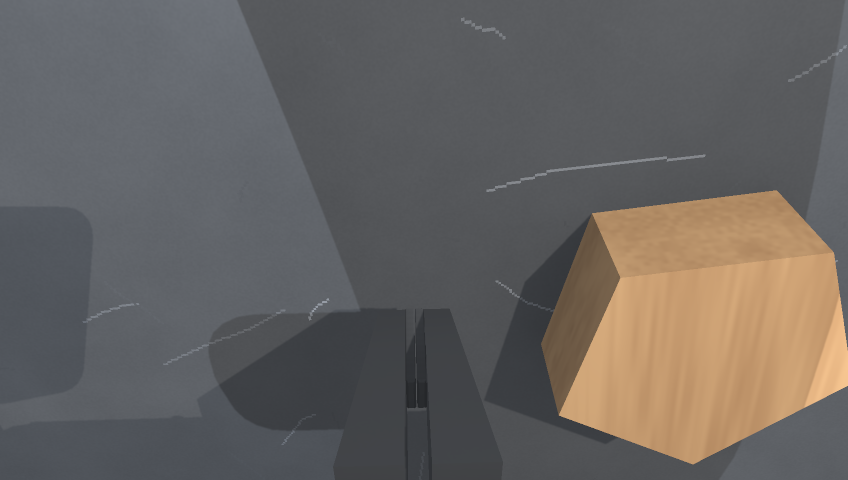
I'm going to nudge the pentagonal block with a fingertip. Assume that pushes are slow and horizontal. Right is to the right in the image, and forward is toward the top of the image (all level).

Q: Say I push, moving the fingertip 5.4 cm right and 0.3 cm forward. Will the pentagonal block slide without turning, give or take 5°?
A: No.
